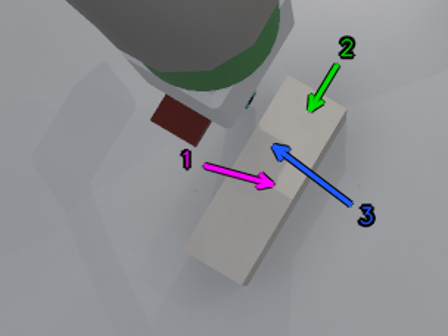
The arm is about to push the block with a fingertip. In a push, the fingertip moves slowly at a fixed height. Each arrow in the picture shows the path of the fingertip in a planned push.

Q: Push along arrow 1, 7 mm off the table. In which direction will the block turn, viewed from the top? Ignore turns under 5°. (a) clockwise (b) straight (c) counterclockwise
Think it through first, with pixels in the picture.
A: The push goes from [205, 166] to [271, 183].
In the picture, it goes mostly right.
The center of mass is at [267, 182].
The push's line passes through the center of mass.
Pushing right, through the center of mass, slides it with almost no turn.
Answer: b
